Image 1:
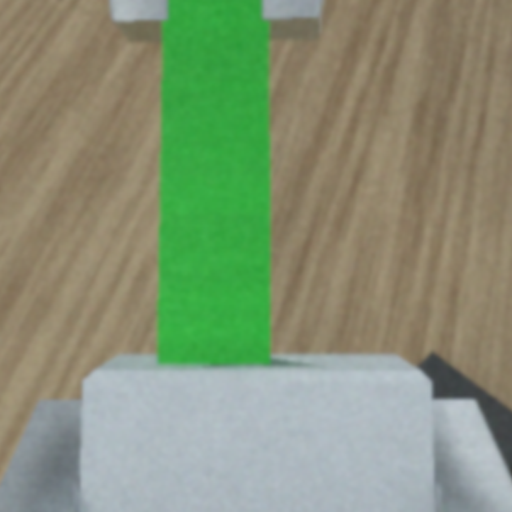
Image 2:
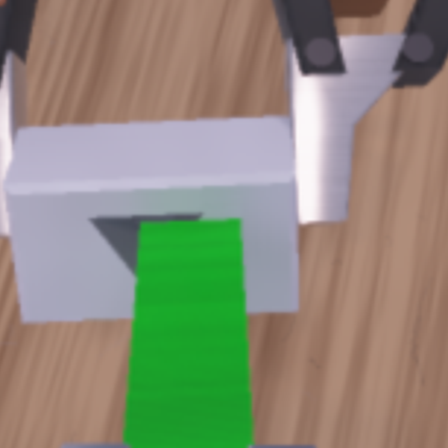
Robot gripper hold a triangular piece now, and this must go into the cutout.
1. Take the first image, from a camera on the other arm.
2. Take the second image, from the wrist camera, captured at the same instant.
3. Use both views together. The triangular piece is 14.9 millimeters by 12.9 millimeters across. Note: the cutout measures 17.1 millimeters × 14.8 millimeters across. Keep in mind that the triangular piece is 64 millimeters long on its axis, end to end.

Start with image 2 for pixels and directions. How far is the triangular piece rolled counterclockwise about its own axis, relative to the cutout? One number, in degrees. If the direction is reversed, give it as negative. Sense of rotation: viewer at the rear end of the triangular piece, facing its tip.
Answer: 1
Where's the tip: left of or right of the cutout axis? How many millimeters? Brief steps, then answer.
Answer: Tip at (192, 245), cutout at (147, 243)
Gap along the axis ≈ 0.1 mm
Pushed straight in, it lands at (192, 244)
Its miss has a component of 44.8 px right
Scale that way ≈ 6.69 px/mm
Offset = 44.8 / 6.69 = 6.7 mm
Answer: Right, 6.7 mm
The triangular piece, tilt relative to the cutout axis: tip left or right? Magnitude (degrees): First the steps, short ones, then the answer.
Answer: Tip at (192, 245)
30 mm back along its center line: (191, 380)
If it were straight, that would be at (191, 380)
The difference has a component of 0.0 px right
At about 7.91 px/mm, that's 0.0 / 7.91 = 0.0 mm
Its rear end leans asin(0.0 / 30) = 0° that way
Answer: 0 degrees
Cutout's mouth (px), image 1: (264, 363)
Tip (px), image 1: (214, 361)
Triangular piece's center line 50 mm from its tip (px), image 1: (217, 3)
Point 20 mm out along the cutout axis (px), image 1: (263, 214)
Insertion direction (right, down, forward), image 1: [0.00, 0.99, -0.17]
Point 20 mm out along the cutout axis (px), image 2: (141, 328)
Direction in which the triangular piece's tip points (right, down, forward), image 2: [-0.01, -0.45, 0.90]
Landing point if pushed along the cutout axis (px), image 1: (214, 362)
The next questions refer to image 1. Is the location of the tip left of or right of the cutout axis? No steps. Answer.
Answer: Left
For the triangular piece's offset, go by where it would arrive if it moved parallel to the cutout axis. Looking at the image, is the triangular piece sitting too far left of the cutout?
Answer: Yes
